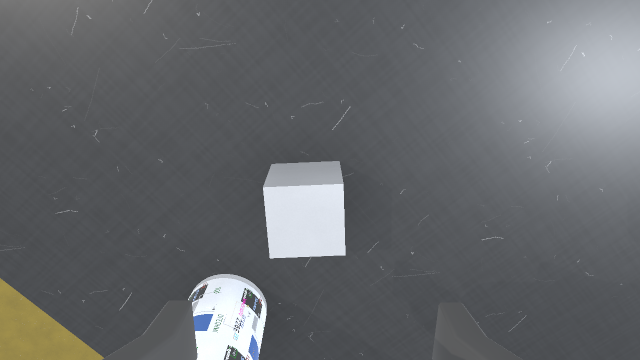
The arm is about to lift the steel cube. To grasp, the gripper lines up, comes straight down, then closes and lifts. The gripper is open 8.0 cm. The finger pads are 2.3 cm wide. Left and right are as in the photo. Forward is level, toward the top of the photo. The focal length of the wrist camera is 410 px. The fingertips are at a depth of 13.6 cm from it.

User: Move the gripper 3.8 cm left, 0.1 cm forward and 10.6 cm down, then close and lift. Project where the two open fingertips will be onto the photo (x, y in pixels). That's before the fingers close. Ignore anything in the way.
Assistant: [181, 204] and [320, 205]

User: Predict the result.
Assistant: A finger hits the steel cube on the way in.
